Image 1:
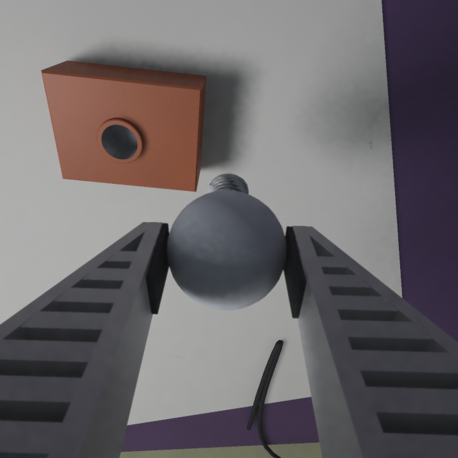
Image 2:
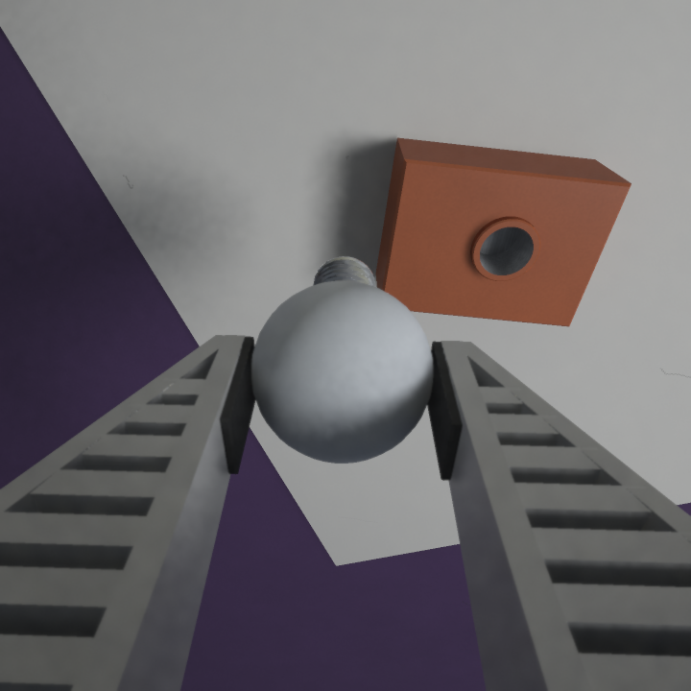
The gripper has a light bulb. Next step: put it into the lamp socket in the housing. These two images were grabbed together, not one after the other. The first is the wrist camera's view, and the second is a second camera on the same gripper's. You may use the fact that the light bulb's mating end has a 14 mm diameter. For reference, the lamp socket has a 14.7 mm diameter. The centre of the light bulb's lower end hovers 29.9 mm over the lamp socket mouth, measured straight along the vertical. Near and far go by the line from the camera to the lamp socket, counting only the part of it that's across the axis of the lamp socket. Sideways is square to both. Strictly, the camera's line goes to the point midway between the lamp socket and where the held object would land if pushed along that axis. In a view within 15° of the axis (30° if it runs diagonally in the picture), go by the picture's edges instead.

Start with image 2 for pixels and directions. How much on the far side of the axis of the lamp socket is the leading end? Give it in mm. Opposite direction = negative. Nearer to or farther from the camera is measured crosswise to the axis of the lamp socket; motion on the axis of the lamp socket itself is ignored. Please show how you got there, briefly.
Image 2: leading end at (344,283), lamp socket at (506,251)
Image 1: leading end at (228,190), lamp socket at (119,142)
Let g be the gap along the axis, d the offset away from image 2's camera, and s the offset to the right in image 2
s ≈ -39.7 mm
In image 2 it looks -12.7 mm out along the axis: 0.49 g + 0.84 d + 0.24 s = -12.7
In image 1 it looks -10.1 mm out along the axis: 0.46 g - 0.38 d + 0.8 s = -10.1
Solving: g = 29.7 mm, d = -21.1 mm
So: -21.1
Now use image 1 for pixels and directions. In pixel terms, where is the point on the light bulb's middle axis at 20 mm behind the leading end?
(227,223)
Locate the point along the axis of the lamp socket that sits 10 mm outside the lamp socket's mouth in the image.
(112,152)
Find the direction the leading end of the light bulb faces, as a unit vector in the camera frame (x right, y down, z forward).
[0.02, -0.57, 0.82]
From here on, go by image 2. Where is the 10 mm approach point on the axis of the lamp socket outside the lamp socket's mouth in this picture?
(516,268)
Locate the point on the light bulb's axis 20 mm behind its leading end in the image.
(343,332)
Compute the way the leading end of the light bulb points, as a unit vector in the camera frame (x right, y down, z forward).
[0.02, -0.57, 0.82]
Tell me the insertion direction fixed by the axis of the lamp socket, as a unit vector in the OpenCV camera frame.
[0.02, -0.57, 0.82]
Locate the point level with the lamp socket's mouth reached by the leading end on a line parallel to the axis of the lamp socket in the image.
(345,231)
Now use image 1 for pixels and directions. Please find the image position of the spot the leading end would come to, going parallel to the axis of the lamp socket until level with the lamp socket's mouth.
(229,156)
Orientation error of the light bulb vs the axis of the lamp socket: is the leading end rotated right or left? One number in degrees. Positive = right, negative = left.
0
